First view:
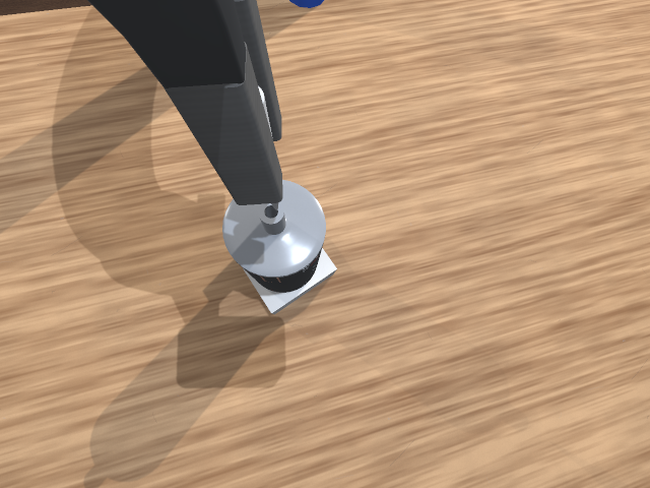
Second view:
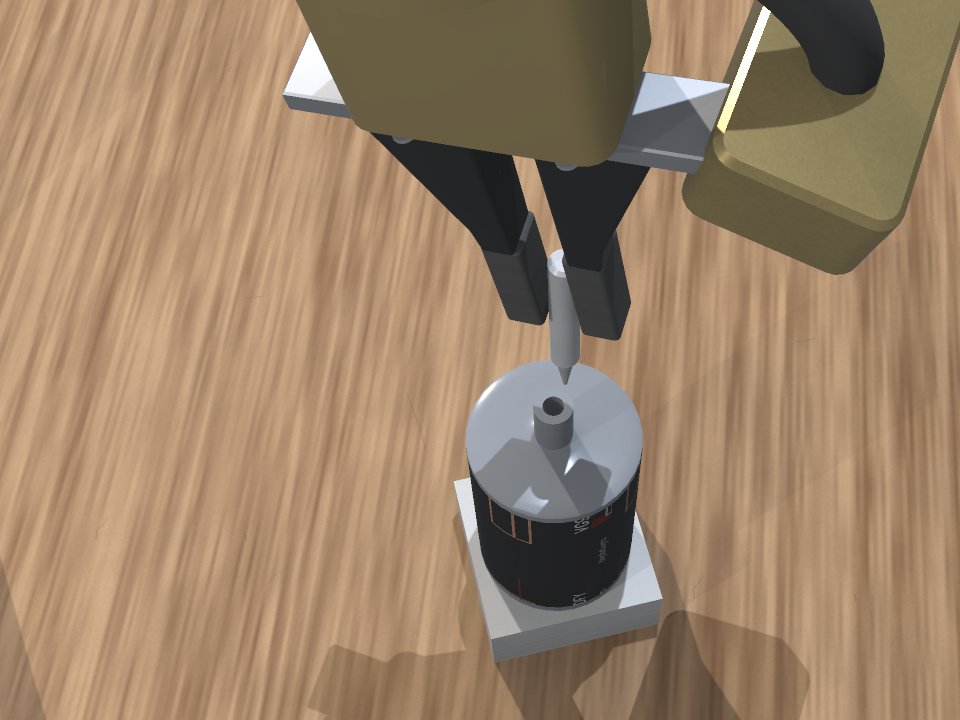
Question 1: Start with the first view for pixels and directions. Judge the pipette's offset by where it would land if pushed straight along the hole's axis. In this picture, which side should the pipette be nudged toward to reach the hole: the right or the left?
It should be nudged toward the left.
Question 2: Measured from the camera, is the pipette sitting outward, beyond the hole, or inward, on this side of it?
Inward
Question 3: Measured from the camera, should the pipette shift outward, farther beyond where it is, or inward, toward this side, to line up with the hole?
Outward
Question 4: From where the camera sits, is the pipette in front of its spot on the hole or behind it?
in front
